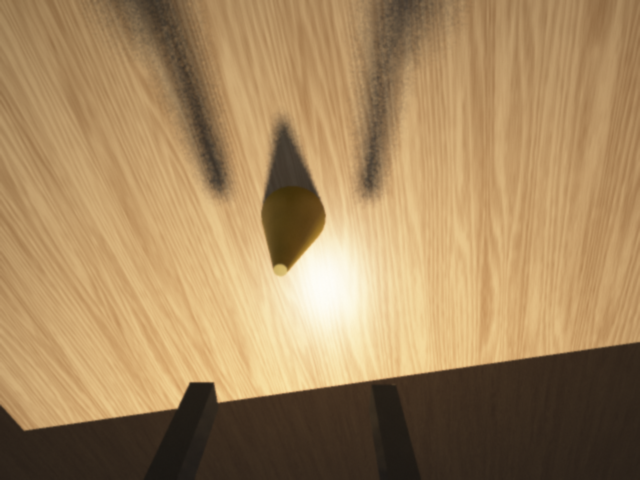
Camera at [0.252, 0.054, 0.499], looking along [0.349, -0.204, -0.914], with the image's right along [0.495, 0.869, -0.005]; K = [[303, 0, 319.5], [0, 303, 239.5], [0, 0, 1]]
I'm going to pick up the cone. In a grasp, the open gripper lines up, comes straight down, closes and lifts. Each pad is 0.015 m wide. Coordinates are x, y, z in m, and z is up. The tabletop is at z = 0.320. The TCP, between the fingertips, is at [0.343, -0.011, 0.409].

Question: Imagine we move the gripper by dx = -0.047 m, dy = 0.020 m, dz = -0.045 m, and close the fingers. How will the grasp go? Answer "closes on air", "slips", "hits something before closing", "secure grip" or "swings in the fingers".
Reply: secure grip

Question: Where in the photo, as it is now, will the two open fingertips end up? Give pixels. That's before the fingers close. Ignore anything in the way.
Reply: [219, 238] and [351, 240]

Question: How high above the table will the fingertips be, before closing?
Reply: 0.045 m

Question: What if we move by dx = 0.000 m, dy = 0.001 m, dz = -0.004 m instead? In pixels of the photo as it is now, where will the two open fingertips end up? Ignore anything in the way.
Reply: [221, 384] and [369, 386]

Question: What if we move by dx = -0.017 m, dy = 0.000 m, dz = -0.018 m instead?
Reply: [206, 335] and [347, 337]

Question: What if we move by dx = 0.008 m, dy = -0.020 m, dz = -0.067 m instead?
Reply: [232, 322] and [332, 323]

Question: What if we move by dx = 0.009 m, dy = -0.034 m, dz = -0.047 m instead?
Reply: [206, 353] and [313, 355]

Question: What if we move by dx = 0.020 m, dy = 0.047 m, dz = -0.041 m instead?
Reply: [334, 319] and [454, 321]

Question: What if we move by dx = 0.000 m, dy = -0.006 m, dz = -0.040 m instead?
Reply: [231, 333] and [349, 335]
